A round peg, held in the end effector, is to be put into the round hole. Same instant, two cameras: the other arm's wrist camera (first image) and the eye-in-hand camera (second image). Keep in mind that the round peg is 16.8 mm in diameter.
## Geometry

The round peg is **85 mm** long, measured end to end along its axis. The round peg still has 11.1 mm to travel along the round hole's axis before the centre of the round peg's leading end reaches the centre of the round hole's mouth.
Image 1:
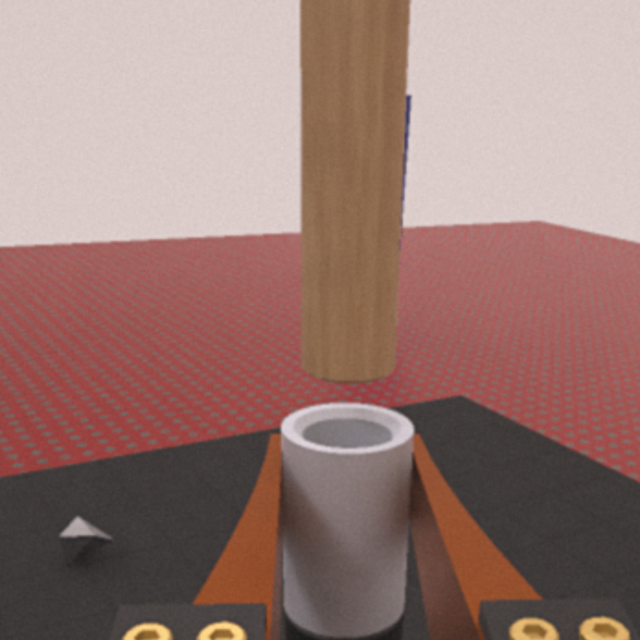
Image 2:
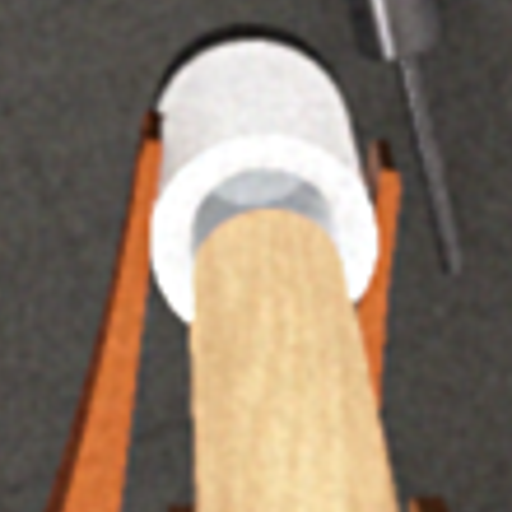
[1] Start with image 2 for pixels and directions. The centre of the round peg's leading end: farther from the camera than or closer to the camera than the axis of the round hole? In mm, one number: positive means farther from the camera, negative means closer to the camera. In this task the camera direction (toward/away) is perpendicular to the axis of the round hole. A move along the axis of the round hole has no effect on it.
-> 0.1
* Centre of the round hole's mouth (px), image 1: [347, 426]
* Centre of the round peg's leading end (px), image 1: [348, 369]
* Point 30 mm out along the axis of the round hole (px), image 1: [350, 264]
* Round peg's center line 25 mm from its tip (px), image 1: [351, 228]
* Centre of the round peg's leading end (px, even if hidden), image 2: [268, 282]
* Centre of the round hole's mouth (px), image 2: [264, 244]
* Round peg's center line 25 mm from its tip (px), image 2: [279, 375]
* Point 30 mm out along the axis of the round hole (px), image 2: [277, 350]
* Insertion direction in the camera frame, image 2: [-0.06, -0.47, 0.88]
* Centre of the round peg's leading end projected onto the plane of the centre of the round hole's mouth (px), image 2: [263, 245]
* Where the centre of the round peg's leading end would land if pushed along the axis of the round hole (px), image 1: [347, 426]
